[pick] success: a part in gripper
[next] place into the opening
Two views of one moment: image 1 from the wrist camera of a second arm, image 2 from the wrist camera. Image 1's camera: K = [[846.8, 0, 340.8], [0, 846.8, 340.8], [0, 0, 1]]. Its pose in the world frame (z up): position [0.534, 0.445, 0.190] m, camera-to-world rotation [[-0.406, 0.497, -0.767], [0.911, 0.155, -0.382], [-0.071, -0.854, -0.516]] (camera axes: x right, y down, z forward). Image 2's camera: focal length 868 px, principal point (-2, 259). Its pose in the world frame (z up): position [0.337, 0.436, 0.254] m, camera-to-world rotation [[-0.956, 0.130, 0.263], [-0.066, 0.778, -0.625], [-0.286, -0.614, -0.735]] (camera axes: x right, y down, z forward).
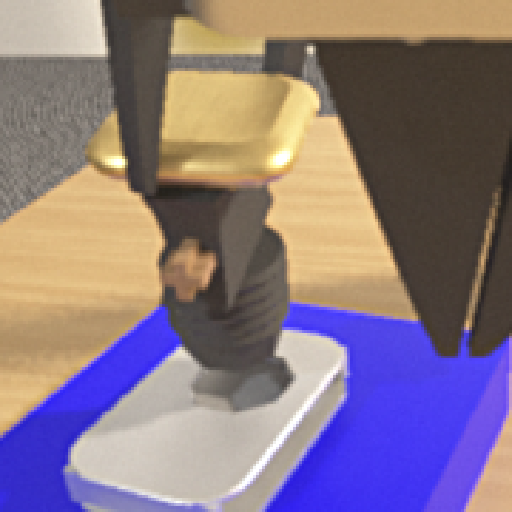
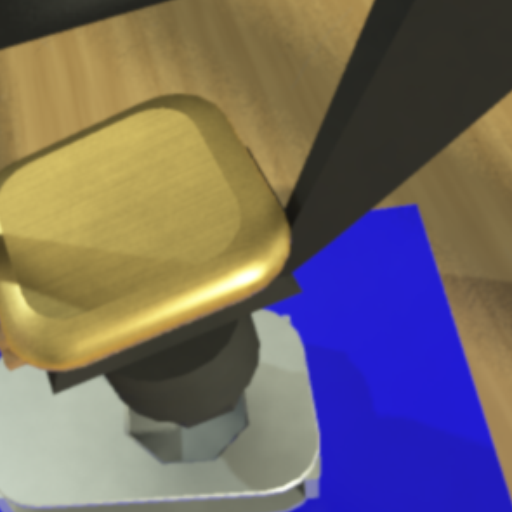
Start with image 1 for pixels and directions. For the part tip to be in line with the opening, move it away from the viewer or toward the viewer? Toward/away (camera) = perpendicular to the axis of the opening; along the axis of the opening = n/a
Toward
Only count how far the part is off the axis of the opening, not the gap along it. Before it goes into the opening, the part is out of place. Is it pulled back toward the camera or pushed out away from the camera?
Pushed out
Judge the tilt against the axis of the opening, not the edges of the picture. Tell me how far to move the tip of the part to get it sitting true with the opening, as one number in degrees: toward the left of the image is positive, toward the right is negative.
-2°
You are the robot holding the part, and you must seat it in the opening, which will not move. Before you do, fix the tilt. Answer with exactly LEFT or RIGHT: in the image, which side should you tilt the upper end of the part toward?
LEFT
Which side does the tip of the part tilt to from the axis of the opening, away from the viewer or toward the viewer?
Away
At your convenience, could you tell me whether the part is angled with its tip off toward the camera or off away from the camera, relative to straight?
Away
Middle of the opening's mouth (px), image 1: (241, 380)
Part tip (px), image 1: (232, 341)
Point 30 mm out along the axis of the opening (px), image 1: (227, 293)
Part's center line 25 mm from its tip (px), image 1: (225, 271)
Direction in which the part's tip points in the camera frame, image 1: [0.01, 0.79, 0.62]
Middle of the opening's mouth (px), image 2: (184, 406)
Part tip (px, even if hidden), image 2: (190, 372)
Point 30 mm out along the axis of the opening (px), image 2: (167, 344)
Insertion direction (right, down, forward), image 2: [0.29, 0.61, 0.74]
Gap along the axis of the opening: 11.4 mm
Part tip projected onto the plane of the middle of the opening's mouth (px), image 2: (196, 395)
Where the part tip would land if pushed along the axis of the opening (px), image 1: (238, 373)
